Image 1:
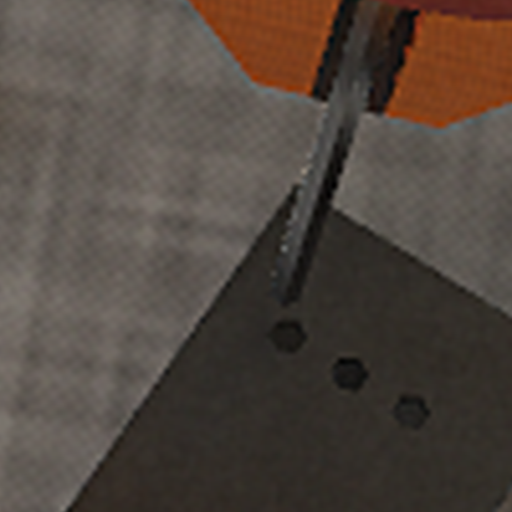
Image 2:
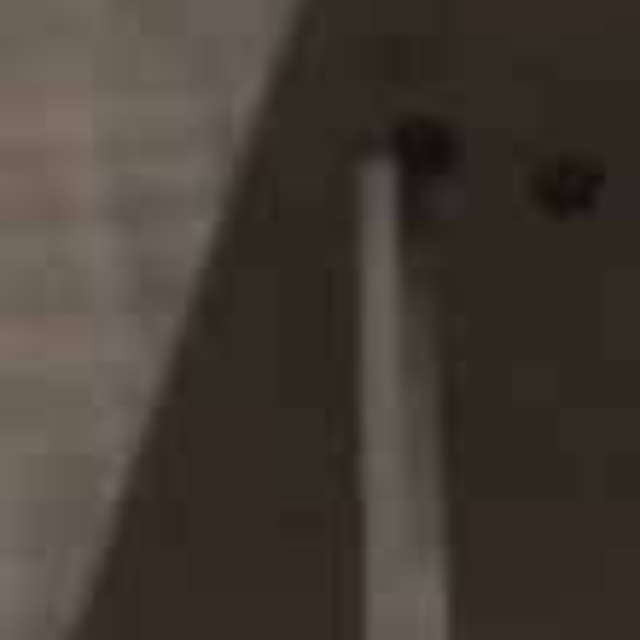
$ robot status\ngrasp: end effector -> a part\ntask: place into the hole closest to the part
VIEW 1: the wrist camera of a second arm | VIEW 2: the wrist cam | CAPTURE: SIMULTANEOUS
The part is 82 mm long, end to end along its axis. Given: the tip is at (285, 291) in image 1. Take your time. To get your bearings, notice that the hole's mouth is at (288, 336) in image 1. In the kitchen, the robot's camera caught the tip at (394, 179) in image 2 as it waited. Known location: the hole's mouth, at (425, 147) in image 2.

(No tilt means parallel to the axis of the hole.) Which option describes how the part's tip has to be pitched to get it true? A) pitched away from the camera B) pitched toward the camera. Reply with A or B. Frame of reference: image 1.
B

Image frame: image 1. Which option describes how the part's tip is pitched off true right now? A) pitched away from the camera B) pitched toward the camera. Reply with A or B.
A

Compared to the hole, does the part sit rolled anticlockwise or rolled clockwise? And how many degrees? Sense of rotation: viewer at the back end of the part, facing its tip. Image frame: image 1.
anticlockwise, 19 deg

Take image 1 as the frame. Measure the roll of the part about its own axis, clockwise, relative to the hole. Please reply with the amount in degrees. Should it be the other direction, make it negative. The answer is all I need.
-19

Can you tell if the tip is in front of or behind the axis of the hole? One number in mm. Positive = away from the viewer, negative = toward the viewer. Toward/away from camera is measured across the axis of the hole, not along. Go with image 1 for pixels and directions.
2

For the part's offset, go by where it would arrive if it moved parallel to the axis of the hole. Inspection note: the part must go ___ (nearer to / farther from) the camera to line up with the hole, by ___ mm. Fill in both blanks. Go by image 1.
Nearer to, 2 mm

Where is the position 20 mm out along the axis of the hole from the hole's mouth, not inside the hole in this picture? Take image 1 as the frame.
(313, 262)

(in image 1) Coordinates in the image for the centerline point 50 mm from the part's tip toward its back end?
(348, 95)

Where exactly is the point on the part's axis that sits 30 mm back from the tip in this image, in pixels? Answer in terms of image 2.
(405, 571)

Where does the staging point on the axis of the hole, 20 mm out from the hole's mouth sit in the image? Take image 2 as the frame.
(436, 358)

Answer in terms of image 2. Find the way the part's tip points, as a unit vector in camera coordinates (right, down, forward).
[0.07, -0.61, 0.79]

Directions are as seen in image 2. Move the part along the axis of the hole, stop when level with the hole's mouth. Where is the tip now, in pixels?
(392, 115)

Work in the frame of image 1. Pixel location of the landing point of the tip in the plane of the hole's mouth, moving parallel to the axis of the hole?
(277, 315)
